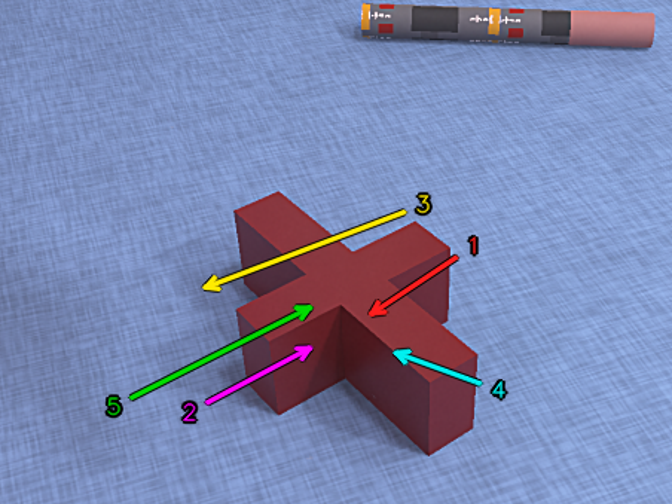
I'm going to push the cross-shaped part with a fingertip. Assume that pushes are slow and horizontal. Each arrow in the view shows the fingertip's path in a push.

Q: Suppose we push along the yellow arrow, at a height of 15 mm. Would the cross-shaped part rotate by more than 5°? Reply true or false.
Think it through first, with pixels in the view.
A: The push goes from (404, 212) to (205, 287).
In the view, it goes mostly left.
The center of mass is at (349, 315).
The push's line passes above the center of mass.
Pushing left, above the center of mass, turns it counterclockwise.
Answer: true
